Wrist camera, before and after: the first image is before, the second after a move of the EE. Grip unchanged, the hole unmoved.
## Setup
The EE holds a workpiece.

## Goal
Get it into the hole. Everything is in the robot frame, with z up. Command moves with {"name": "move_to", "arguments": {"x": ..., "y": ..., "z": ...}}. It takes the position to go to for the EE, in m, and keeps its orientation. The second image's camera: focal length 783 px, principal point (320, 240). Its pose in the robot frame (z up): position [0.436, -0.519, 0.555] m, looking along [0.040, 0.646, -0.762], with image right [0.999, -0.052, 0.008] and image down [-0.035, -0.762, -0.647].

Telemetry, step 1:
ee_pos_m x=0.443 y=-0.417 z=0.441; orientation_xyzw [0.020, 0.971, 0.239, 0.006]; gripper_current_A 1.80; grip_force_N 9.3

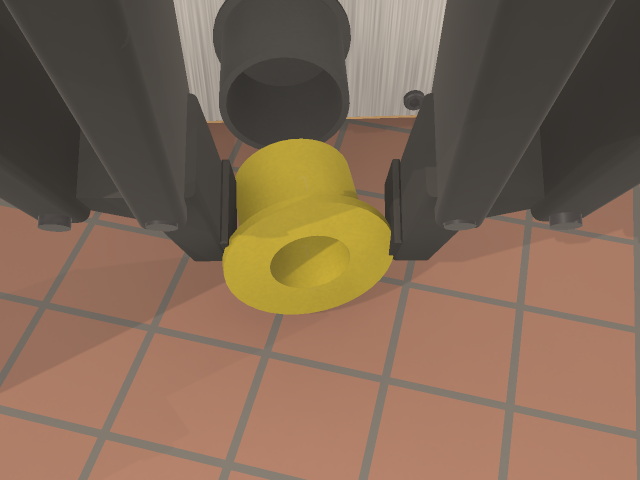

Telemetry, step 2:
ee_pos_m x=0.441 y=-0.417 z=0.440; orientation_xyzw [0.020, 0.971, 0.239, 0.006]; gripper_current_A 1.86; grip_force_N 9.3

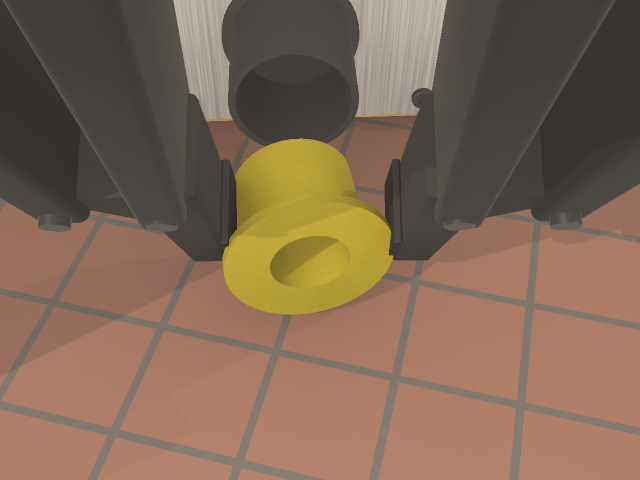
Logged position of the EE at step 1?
x=0.443 y=-0.417 z=0.441
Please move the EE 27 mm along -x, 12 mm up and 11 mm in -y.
{"name": "move_to", "arguments": {"x": 0.414, "y": -0.428, "z": 0.452}}
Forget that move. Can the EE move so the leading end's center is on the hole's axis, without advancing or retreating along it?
{"name": "move_to", "arguments": {"x": 0.442, "y": -0.417, "z": 0.448}}
